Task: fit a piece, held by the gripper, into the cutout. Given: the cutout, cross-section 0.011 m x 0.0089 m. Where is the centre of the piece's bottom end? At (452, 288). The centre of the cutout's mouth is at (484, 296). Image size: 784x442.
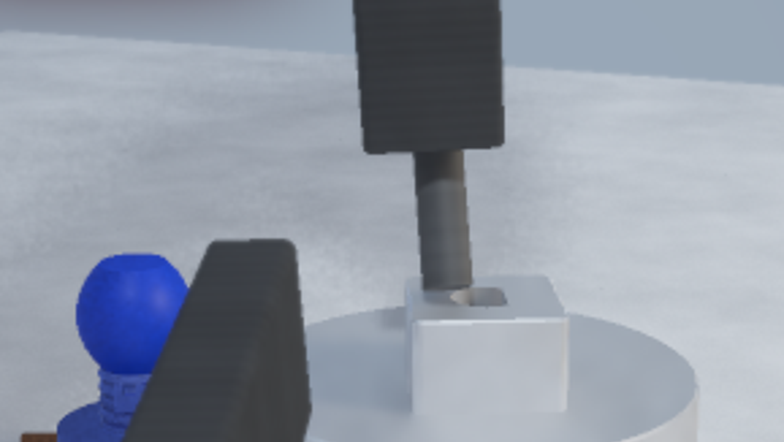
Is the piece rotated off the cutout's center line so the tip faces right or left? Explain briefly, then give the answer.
Tip at (452, 288)
20 mm back along its center line: (443, 164)
If it were straight, that would be at (453, 165)
The difference has a component of 10.8 px left
At about 6.3 px/mm, that's 10.8 / 6.3 = 1.7 mm
Its rear end leans asin(1.7 / 20) = 5° that way, so its tip points right
Answer: right
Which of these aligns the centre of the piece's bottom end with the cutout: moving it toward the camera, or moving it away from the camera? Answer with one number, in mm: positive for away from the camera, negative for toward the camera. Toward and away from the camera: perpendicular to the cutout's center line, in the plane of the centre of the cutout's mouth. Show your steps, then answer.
Tip at (452, 288), cutout at (484, 296)
Gap along the axis ≈ 2.8 mm
Pushed straight in, it lands at (452, 304)
Its miss has a component of 8.4 px toward the camera
Scale that way ≈ 1.85 px/mm
Offset = 8.4 / 1.85 = 4.5 mm
Answer: 4.5
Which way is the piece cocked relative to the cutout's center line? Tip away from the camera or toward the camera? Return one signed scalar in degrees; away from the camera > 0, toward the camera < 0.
-21
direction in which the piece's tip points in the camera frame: [0.08, 0.99, -0.15]
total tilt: 22 degrees
